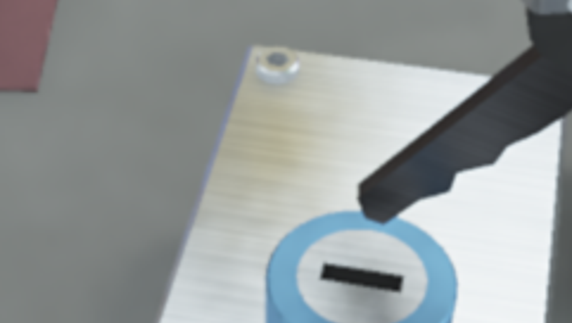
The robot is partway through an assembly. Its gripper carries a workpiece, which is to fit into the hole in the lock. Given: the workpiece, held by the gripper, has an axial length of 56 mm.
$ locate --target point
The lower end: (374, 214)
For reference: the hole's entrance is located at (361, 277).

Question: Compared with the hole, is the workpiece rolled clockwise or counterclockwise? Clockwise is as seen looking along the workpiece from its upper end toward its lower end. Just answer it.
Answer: counterclockwise
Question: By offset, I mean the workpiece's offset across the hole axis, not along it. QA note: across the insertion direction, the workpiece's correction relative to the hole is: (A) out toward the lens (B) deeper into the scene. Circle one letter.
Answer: A
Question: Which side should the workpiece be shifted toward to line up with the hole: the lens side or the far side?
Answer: the lens side
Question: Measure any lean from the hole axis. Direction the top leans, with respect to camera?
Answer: Toward the camera.
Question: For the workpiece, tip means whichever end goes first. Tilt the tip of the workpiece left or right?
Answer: Right
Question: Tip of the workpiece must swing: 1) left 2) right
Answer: 2
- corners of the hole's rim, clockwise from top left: (323, 262), (404, 275), (401, 293), (319, 279)
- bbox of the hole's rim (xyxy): [319, 262, 404, 293]
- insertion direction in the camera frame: [0.02, 0.64, 0.77]
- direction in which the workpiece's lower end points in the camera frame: [-0.47, 0.37, 0.80]
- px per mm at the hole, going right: 8.8
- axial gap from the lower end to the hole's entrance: 5.2 mm
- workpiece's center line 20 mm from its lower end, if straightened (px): (389, 78)
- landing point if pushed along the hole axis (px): (371, 244)
